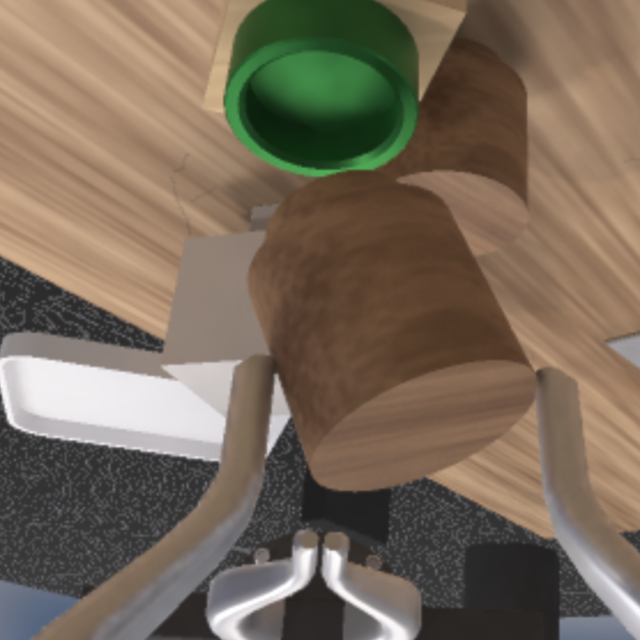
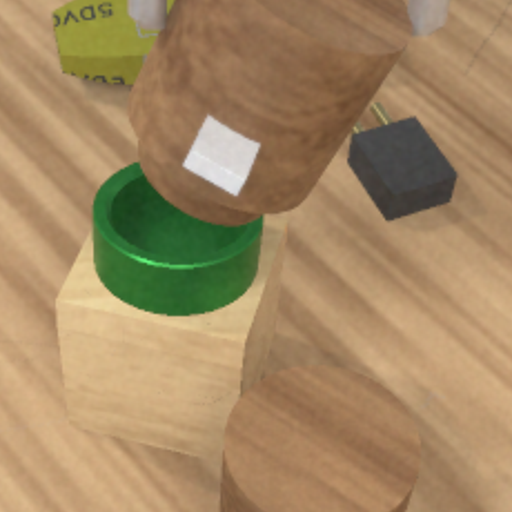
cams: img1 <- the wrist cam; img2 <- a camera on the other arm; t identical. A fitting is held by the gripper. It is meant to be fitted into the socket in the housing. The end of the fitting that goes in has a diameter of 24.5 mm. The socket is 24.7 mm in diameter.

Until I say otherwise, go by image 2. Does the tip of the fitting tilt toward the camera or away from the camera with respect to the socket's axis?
Toward
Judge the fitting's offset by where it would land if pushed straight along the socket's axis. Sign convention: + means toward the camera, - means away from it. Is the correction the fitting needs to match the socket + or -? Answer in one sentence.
The correction is -.
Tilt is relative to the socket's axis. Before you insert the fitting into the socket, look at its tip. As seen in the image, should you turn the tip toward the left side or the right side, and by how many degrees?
The right side, 21.9 degrees
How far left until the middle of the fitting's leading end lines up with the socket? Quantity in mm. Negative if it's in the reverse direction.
3.7
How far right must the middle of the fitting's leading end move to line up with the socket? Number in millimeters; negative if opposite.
-3.7
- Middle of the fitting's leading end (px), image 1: (336, 220)
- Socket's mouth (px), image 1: (321, 114)
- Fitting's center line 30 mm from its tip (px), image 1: (403, 376)
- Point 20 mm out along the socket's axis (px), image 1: (312, 211)
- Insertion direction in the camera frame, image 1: [0.03, -0.81, 0.58]
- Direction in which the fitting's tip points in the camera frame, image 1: [-0.34, -0.77, 0.54]
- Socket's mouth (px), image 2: (178, 208)
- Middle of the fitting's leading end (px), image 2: (201, 175)
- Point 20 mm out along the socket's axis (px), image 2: (183, 115)
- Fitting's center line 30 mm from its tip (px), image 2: (285, 28)
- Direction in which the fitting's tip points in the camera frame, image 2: [-0.41, 0.58, 0.71]
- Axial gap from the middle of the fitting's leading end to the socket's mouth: 14.4 mm
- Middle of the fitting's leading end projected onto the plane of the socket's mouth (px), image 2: (197, 241)
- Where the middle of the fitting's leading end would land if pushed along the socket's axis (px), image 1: (340, 153)
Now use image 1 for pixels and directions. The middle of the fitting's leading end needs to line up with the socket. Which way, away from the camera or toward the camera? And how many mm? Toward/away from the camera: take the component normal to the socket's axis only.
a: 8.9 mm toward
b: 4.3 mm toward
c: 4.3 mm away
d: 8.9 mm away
a
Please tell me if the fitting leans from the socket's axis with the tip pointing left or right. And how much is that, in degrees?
Left, 21.9°
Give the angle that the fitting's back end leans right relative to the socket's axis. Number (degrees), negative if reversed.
21.9
